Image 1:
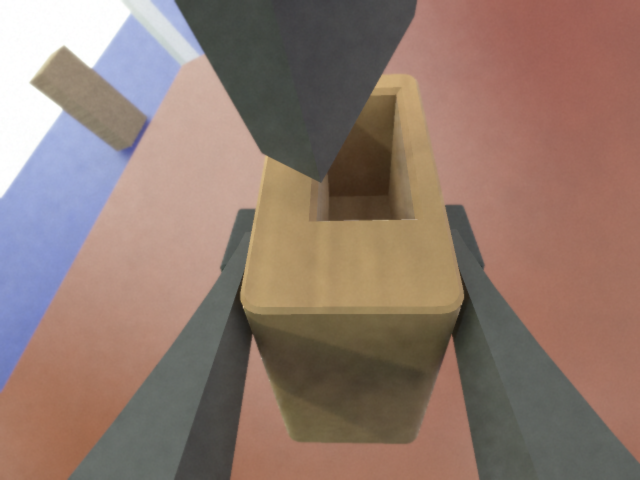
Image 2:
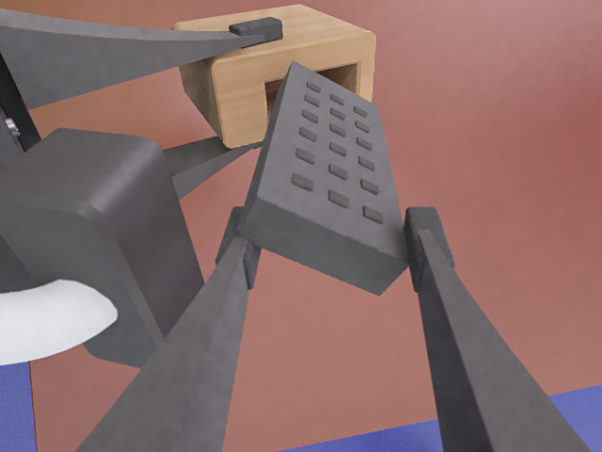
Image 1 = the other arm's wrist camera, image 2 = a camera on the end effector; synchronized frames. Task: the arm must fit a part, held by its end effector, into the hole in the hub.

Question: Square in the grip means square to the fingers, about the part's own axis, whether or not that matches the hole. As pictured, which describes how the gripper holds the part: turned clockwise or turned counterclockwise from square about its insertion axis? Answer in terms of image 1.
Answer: It's held turned clockwise from square.

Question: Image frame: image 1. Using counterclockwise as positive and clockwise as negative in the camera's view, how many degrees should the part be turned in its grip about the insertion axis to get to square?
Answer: +29.1°

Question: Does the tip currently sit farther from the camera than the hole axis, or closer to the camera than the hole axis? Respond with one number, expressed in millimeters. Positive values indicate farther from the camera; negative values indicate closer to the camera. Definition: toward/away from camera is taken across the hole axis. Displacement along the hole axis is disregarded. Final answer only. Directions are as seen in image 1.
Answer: -1.9

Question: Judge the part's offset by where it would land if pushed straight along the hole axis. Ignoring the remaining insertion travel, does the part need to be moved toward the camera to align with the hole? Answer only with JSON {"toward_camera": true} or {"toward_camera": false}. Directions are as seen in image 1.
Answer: {"toward_camera": false}

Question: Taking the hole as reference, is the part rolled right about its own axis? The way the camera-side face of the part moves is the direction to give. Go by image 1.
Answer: no

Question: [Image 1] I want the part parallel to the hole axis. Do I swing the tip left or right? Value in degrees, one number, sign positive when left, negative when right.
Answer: 0.8

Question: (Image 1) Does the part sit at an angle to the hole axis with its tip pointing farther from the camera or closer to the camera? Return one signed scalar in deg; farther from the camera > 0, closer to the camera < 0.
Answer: 30.2

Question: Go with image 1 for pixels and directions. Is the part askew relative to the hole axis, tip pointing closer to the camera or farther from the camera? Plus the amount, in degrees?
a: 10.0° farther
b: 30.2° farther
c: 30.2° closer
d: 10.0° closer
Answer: b
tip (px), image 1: [339, 84]
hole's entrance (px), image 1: [362, 144]
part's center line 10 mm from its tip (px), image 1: [336, 52]
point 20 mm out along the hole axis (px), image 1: [363, 53]
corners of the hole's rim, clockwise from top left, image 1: [322, 92], [396, 89], [415, 214], [316, 216]
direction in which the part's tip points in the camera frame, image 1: [0.09, 0.19, 0.98]
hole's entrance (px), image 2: [314, 95]
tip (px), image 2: [328, 97]
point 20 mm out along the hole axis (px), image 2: [339, 112]
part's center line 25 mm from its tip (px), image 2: [327, 125]
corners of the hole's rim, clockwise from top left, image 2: [266, 83], [358, 63], [356, 105], [270, 126]
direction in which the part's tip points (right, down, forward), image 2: [0.06, -0.62, 0.79]
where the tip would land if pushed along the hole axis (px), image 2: [310, 85]
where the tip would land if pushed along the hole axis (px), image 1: [341, 150]
